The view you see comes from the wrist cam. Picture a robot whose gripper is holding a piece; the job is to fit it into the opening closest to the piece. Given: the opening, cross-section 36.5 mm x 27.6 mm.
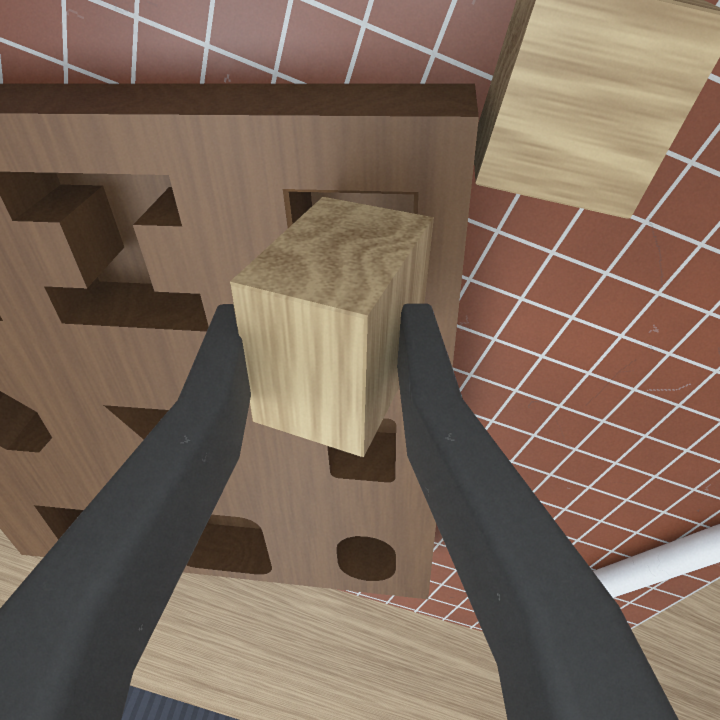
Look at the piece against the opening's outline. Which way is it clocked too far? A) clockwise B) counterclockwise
A
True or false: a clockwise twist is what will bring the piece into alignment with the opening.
False
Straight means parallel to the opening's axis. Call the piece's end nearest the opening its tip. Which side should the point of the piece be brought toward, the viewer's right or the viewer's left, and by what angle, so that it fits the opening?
The viewer's left, 14°
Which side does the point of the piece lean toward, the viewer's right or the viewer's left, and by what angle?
The viewer's right, 14°
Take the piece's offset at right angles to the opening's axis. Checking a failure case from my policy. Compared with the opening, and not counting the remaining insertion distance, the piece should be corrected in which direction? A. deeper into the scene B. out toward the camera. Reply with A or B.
A
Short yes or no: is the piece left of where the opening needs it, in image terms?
No
